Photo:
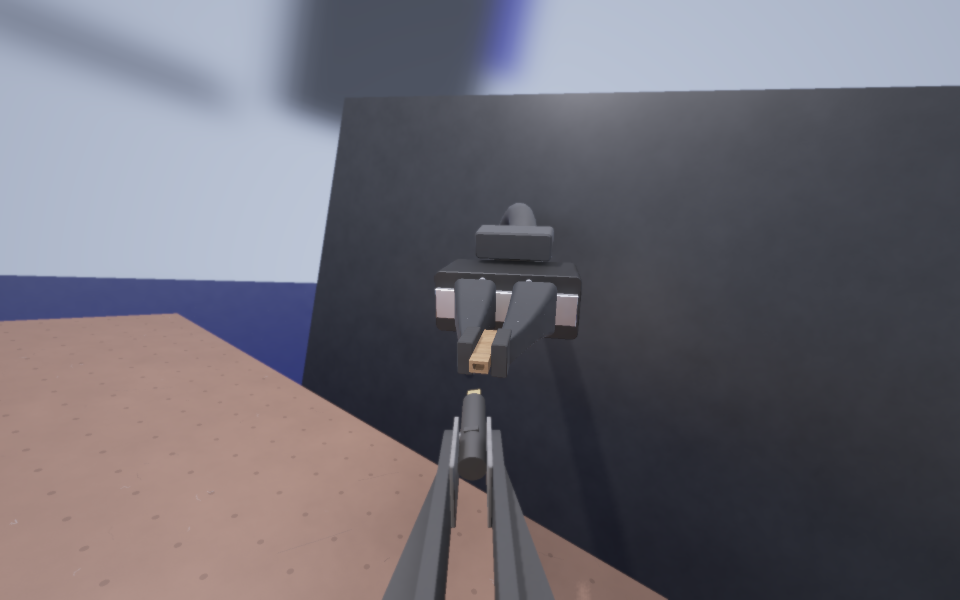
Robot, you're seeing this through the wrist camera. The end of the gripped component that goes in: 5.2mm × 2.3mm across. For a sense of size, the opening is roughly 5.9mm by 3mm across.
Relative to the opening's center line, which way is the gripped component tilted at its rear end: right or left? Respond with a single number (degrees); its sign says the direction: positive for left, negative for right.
-11
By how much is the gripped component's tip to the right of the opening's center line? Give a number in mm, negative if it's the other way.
2.6
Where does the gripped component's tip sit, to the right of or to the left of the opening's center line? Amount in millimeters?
right, 2.6 mm
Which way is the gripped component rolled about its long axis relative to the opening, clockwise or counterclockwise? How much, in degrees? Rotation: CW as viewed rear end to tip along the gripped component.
counterclockwise, 8°
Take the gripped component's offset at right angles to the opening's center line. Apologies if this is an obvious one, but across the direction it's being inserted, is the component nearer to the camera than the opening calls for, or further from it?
further
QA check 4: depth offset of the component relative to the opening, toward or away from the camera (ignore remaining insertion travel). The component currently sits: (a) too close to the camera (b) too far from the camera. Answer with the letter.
b
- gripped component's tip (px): (474, 392)
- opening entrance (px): (478, 367)
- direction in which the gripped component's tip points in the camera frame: [0.00, -0.30, 0.96]
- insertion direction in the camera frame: [0.19, -0.27, 0.94]
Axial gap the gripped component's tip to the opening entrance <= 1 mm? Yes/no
no
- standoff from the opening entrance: 19.1 mm
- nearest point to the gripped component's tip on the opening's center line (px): (469, 387)
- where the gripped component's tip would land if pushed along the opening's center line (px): (482, 371)
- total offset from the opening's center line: 2.9 mm
